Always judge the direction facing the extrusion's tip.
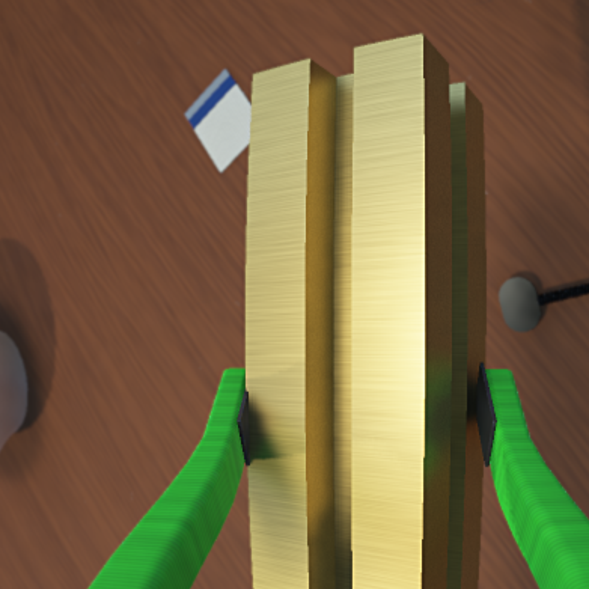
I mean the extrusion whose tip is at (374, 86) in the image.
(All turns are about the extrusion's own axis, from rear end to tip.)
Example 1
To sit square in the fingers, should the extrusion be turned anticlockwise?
yes
